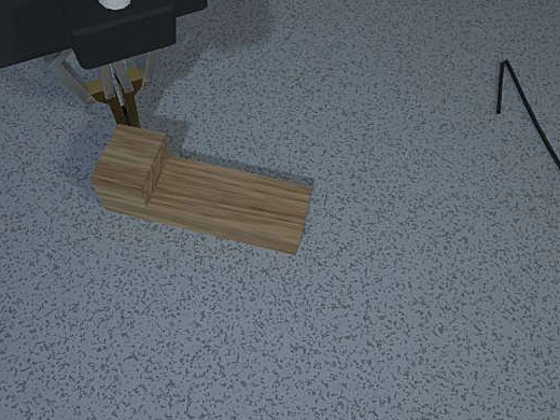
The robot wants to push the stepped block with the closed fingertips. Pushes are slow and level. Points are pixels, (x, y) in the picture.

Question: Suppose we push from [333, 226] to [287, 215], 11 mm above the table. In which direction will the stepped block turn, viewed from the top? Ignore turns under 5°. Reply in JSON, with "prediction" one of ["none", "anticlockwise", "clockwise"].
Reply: {"prediction": "none"}
